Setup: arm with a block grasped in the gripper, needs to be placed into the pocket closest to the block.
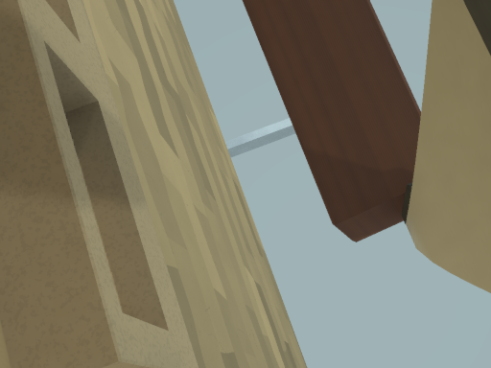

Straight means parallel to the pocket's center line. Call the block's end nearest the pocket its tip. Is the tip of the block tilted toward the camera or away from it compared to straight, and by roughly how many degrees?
Away from the camera, 10°

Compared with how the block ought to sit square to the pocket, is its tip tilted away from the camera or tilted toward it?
Away from the camera

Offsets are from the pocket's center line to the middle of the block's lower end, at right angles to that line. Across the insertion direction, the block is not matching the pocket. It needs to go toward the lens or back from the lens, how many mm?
Toward the lens, 4 mm.

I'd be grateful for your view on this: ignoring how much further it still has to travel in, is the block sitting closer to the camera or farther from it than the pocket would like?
farther

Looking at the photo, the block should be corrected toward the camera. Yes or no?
Yes

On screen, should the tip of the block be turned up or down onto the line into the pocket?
up

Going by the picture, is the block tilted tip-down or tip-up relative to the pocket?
tip-down

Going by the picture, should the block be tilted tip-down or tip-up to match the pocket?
tip-up
